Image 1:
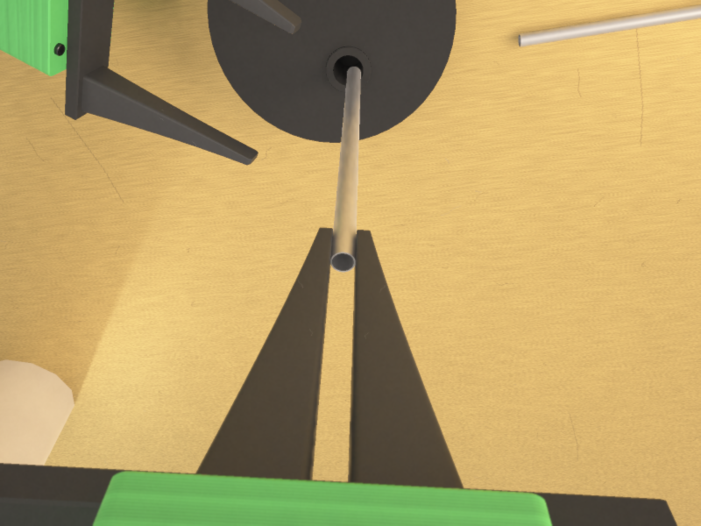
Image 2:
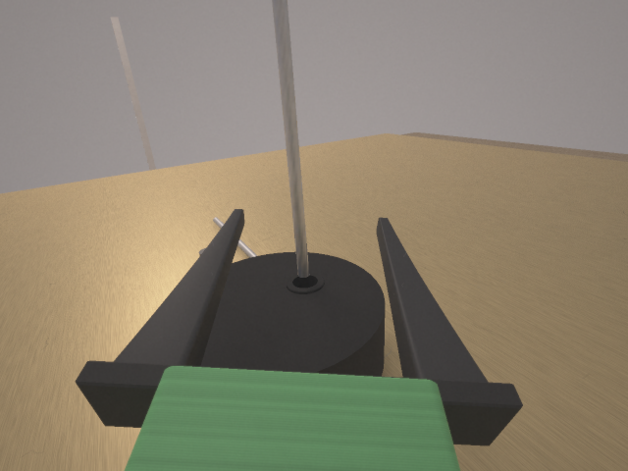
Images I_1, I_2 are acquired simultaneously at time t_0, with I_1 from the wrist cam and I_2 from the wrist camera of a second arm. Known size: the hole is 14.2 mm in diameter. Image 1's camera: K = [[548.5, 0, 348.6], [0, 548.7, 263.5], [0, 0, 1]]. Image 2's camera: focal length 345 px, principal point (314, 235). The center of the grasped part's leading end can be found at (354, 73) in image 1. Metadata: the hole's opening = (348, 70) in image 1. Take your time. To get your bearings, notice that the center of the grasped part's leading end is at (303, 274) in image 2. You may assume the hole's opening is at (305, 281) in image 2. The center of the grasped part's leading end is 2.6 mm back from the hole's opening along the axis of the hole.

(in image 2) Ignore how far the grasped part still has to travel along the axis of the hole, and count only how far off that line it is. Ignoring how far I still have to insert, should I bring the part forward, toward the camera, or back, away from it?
I should bring it forward.
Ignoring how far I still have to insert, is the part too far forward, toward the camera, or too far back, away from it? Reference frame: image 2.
It's too far back.
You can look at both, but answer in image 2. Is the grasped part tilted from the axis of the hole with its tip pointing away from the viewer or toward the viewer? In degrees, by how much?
0 degrees
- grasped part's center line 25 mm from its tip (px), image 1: (352, 92)
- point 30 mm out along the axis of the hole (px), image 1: (346, 93)
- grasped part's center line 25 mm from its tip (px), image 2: (300, 234)
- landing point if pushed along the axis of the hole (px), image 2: (304, 278)
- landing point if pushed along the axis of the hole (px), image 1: (354, 71)
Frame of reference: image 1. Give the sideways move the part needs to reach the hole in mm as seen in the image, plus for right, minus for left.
-2.8 mm
